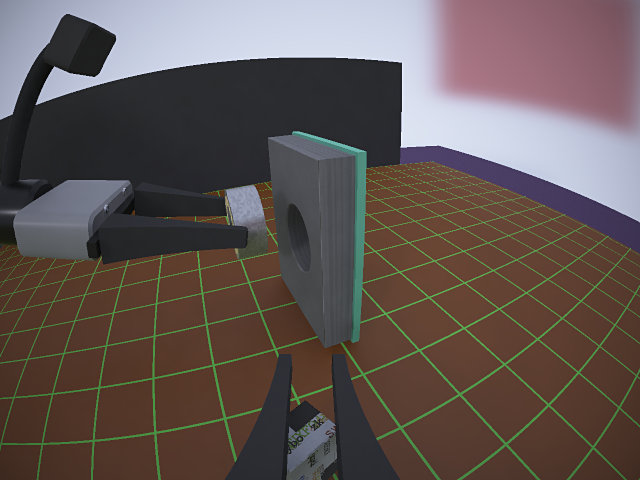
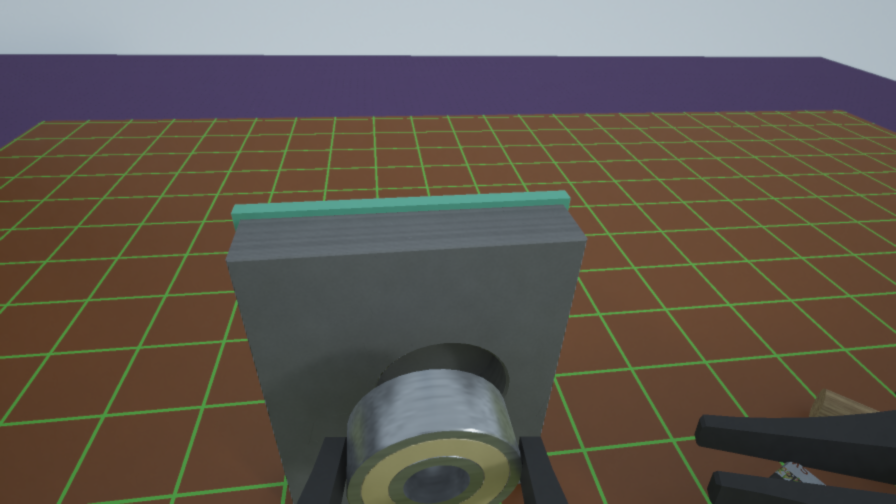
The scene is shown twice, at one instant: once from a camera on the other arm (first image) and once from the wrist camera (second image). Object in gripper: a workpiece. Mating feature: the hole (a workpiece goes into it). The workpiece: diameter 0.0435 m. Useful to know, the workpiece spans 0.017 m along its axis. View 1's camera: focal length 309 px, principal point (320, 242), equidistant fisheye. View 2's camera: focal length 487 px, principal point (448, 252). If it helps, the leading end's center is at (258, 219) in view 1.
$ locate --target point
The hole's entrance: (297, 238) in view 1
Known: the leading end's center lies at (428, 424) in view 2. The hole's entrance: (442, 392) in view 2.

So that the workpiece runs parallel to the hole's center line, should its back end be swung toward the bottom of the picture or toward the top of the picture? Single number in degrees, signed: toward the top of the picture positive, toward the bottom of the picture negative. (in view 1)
0

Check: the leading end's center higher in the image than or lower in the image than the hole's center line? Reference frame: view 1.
higher

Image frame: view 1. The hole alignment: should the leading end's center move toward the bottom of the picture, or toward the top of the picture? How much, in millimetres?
16.8 mm down

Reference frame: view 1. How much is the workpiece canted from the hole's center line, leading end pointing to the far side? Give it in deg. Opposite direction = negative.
0

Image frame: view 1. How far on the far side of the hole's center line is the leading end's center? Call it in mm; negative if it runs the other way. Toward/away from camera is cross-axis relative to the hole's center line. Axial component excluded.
+0.4
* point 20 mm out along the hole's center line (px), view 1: (267, 245)
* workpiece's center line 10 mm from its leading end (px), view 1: (242, 222)
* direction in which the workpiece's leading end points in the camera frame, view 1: [0.92, -0.21, 0.34]
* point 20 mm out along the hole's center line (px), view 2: (451, 446)
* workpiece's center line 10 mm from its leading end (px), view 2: (433, 457)
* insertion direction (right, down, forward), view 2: [-0.16, -0.57, 0.81]
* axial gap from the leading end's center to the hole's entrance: 22.1 mm
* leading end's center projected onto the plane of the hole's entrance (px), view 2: (419, 363)
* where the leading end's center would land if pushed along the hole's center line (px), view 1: (291, 212)

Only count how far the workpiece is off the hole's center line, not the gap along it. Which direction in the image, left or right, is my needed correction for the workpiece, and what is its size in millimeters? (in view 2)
Right, 5.6 mm
